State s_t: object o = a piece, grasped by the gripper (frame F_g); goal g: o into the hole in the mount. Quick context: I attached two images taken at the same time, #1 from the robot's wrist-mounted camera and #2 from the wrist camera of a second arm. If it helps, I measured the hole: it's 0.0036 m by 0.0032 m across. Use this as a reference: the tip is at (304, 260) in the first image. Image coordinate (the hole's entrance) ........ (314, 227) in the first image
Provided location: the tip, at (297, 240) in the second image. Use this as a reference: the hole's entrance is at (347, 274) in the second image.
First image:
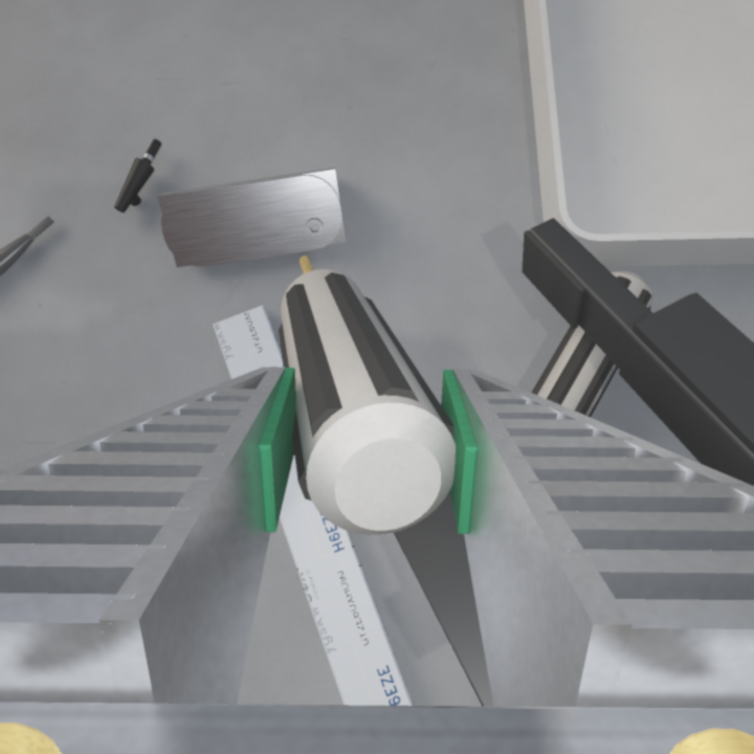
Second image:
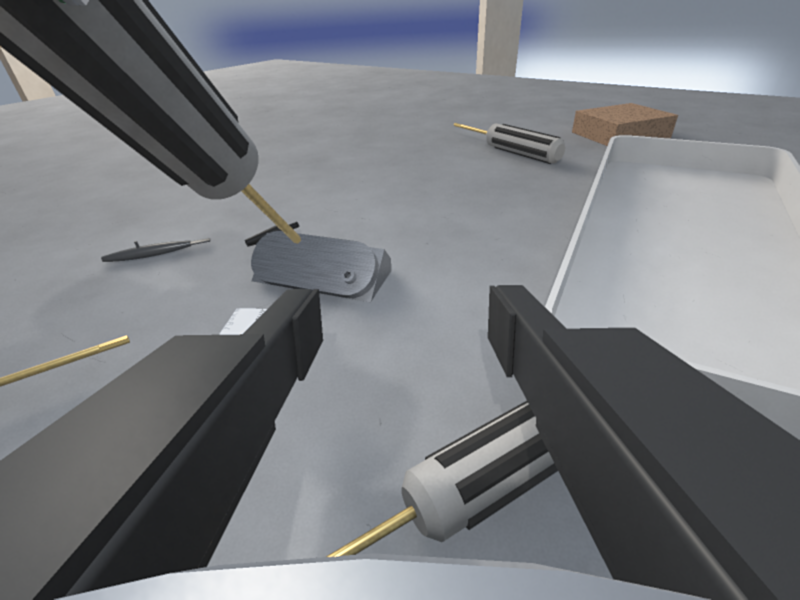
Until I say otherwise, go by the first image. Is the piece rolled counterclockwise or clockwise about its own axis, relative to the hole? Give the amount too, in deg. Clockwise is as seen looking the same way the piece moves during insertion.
Can't tell exactly from this view: somewhere between 15 deg clockwise and 15 deg counterclockwise. I'd look again from closer, or from another side.
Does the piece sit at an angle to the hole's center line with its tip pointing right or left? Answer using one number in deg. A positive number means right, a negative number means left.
-7
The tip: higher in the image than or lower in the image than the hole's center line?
Lower
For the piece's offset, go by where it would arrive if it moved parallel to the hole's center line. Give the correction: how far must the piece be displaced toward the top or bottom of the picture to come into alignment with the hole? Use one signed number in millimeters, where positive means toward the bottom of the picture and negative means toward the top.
-2.3 mm
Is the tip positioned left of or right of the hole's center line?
Left
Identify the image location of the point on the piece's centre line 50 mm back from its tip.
(322, 309)
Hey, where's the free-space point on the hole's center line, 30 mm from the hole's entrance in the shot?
(311, 243)
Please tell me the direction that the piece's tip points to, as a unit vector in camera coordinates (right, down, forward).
[-0.19, -0.39, 0.90]
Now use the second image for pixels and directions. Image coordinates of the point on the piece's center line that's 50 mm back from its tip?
(224, 166)
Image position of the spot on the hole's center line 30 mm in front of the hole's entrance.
(320, 250)
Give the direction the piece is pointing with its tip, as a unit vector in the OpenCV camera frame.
[0.13, 0.23, 0.97]
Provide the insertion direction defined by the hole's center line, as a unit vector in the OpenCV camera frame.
[0.24, 0.27, 0.93]
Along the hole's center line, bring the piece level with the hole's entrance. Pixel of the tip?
(342, 278)
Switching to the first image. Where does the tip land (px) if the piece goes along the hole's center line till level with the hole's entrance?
(309, 234)
